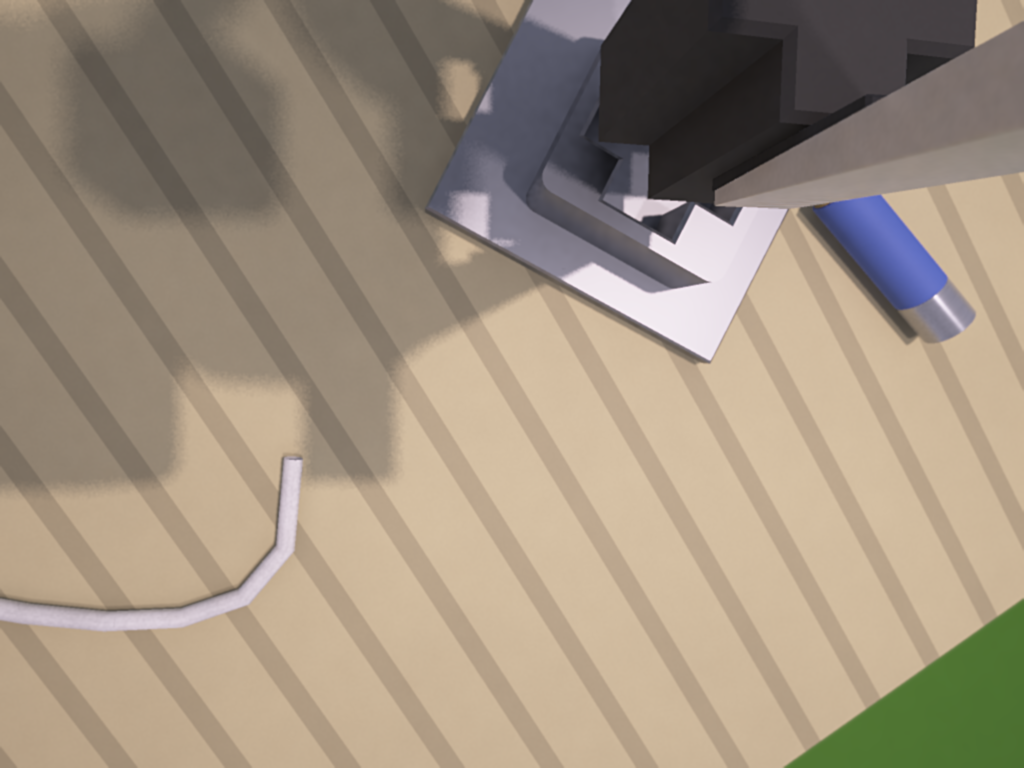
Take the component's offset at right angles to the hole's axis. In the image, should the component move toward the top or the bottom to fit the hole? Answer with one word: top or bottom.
bottom

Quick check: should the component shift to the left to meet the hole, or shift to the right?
It should shift to the right.

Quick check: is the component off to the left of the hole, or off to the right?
It's off to the left.

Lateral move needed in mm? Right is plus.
4.2 mm

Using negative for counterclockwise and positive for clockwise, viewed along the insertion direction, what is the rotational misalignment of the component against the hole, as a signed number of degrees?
-26°

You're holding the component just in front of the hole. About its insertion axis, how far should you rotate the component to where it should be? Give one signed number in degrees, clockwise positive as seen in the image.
+26°

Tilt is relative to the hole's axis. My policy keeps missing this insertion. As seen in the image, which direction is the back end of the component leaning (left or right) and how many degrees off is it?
Right, 2 degrees
